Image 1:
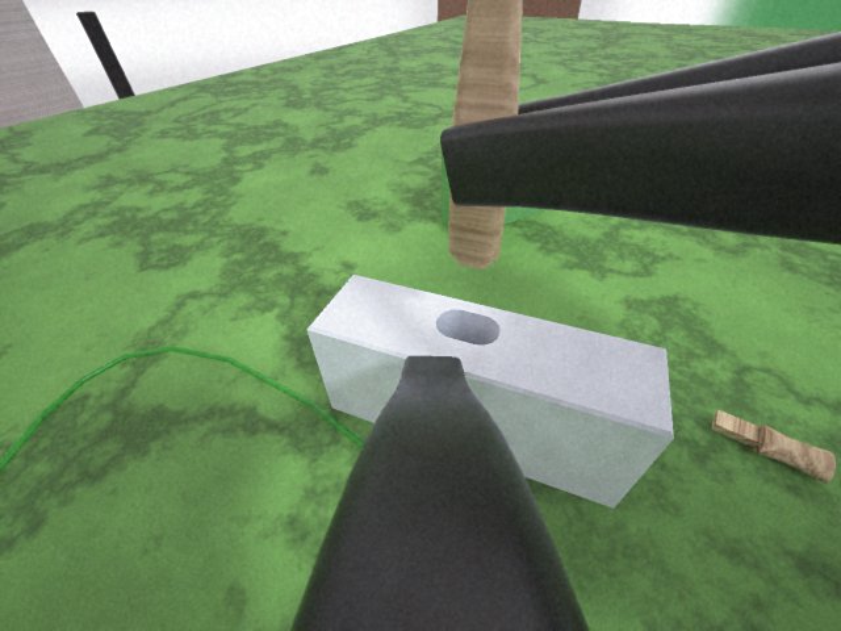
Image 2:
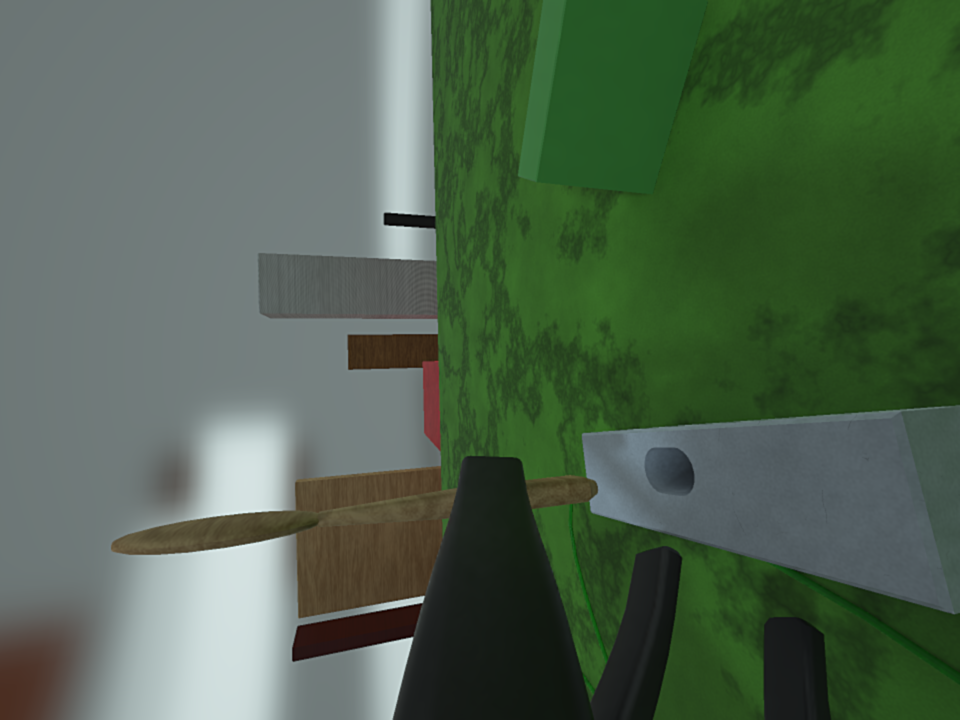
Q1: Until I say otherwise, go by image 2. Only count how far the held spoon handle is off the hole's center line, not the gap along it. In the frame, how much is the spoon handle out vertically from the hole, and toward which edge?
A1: 1.9 mm, toward the bottom edge
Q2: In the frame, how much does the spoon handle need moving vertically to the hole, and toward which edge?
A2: 1.9 mm, toward the top edge
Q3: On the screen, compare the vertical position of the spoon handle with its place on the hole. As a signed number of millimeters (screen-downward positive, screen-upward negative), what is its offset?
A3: +1.9 mm
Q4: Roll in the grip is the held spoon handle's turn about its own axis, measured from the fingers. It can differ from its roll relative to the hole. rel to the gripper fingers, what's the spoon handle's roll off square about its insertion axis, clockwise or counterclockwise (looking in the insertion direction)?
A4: counterclockwise
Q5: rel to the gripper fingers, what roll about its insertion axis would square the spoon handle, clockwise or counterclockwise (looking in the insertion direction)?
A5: clockwise
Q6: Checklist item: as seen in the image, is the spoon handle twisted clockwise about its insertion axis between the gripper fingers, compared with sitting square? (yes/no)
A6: No
